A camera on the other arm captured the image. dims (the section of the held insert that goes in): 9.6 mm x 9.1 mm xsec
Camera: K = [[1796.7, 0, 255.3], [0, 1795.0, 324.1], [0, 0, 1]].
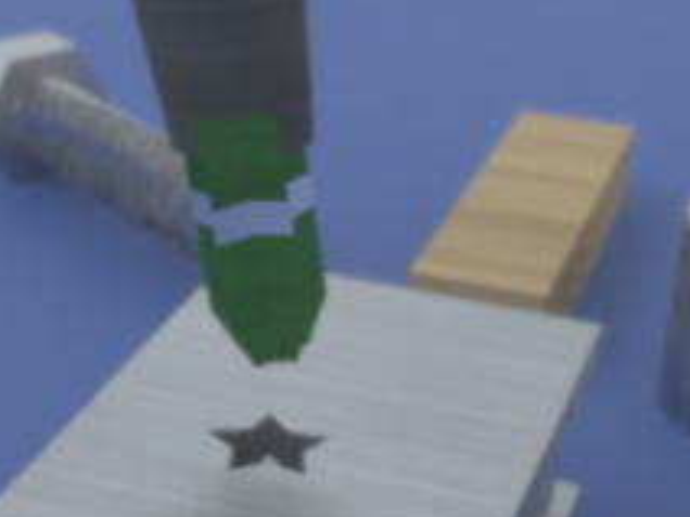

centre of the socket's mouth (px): (268, 443)
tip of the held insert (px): (275, 353)
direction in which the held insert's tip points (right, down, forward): [0.15, 0.89, 0.43]
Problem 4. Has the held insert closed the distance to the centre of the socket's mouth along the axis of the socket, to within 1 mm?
no
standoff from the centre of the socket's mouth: 7.7 mm
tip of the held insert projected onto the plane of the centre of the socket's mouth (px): (272, 434)
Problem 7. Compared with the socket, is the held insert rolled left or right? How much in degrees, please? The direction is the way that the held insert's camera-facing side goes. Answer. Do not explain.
4 deg right
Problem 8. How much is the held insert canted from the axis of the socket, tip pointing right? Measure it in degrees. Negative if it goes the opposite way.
10
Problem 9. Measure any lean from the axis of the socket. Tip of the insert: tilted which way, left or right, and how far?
10° to the right
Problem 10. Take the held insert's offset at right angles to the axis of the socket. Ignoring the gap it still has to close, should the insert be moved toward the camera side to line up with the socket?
Yes
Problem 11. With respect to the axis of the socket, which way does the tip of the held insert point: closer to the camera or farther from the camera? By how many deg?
1 deg closer
